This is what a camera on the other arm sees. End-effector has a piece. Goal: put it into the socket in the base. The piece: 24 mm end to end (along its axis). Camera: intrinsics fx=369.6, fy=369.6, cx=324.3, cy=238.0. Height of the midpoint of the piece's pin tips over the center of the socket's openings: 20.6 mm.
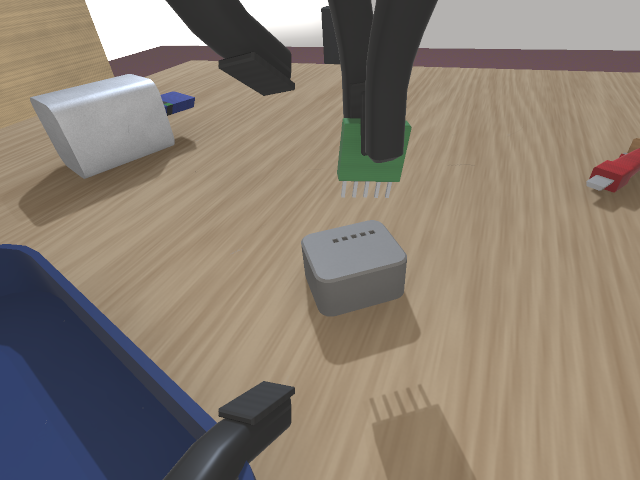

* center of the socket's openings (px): (353, 236)
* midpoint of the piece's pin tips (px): (364, 196)
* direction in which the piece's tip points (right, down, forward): [-0.07, 0.79, 0.61]
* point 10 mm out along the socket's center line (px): (353, 213)
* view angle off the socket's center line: 53°
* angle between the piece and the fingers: 8°
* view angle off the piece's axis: 60°
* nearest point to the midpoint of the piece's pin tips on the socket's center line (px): (353, 186)
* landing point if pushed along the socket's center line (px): (364, 248)
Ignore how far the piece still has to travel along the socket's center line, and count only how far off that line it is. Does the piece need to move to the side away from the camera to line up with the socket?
Yes
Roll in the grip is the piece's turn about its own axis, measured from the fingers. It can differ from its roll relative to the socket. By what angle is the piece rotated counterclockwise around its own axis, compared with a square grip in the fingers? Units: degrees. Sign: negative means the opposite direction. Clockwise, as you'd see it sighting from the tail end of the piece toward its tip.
-12
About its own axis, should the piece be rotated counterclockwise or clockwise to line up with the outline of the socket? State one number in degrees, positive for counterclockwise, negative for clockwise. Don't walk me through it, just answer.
+12
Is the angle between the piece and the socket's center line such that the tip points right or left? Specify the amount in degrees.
left, 8°
